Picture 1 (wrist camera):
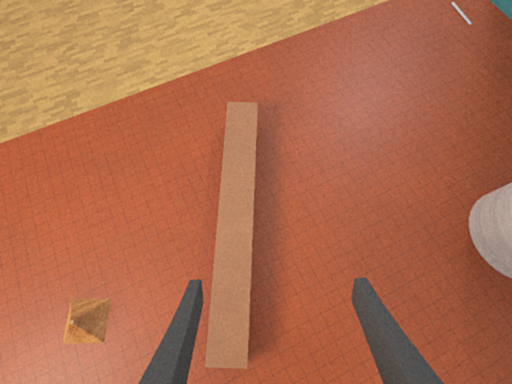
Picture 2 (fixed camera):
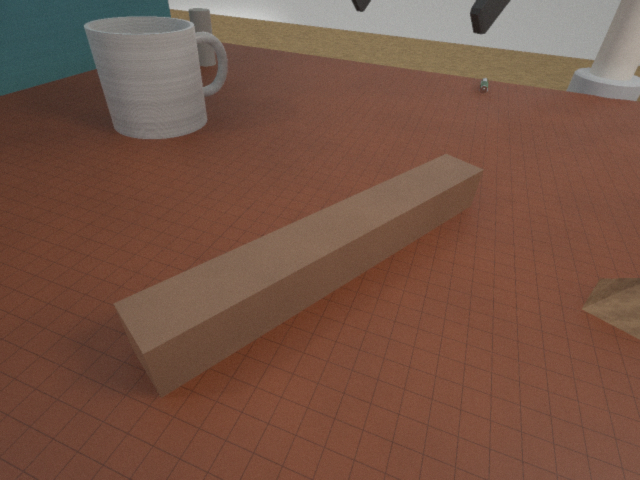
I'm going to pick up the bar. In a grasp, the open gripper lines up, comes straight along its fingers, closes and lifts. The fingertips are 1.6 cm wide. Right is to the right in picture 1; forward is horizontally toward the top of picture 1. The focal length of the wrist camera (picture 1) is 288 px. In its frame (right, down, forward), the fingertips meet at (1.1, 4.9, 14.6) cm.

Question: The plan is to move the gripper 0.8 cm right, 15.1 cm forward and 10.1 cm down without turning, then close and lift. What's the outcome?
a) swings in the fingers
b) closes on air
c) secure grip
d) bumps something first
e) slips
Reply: d

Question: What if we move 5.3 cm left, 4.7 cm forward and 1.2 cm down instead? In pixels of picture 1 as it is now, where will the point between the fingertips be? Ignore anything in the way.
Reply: (185, 208)

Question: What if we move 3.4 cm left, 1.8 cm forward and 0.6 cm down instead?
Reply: (214, 253)

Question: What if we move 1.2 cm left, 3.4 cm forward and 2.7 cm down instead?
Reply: (253, 233)

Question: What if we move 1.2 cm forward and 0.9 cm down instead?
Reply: (276, 266)

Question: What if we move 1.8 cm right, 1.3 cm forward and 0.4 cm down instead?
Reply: (310, 262)

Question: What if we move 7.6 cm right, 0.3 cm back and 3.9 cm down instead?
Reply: (394, 295)

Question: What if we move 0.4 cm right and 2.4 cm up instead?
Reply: (290, 286)

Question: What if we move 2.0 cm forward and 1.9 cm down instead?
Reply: (274, 255)
